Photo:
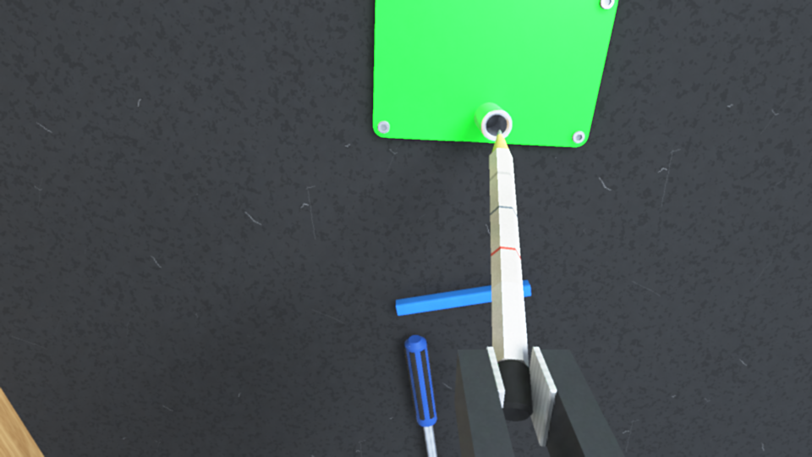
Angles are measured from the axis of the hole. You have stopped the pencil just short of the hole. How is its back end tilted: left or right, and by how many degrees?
Left, 7°
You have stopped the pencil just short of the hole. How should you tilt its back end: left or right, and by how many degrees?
Right, 7°
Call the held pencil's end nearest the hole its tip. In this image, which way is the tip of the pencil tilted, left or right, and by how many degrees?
Right, 7 degrees
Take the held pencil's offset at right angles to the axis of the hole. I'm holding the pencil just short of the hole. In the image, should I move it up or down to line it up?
up
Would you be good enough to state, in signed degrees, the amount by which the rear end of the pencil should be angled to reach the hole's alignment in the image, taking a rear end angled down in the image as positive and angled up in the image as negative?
-21°
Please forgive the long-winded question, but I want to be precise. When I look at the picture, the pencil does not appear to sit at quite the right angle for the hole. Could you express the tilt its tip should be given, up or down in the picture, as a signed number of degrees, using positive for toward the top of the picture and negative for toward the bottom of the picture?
-21°
